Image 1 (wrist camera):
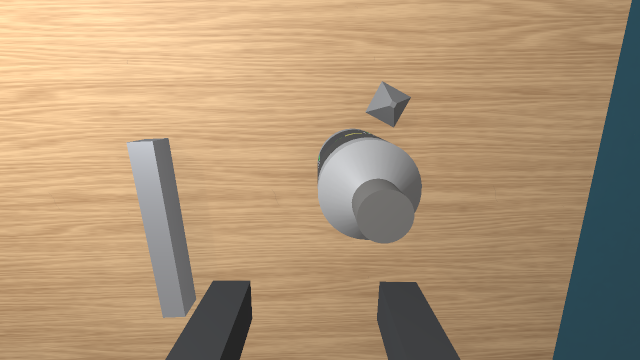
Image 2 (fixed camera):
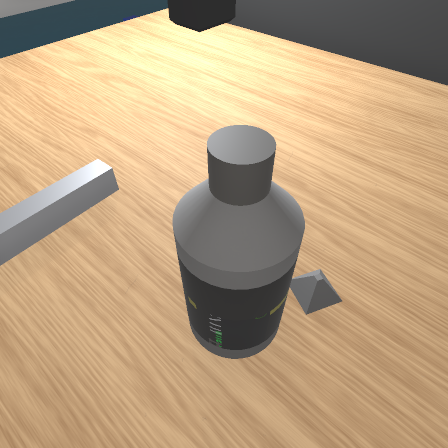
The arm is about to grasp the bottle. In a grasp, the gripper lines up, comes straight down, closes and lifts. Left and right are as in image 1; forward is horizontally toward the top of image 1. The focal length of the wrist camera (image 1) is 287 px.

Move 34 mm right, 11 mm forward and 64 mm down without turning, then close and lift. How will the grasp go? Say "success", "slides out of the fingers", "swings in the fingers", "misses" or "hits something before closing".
success

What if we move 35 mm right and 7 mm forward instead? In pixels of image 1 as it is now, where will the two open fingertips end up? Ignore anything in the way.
[354, 279] and [480, 280]

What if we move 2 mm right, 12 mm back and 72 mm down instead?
[283, 238] and [355, 239]

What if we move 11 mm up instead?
[244, 320] and [384, 321]

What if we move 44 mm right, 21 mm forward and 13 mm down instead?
[376, 224] and [491, 225]

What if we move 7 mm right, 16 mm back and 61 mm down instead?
[290, 252] and [366, 253]

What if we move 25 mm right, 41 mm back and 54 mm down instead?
[322, 300] and [399, 301]

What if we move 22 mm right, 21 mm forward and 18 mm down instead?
[316, 220] and [426, 221]

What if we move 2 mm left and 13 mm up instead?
[234, 325] and [378, 326]
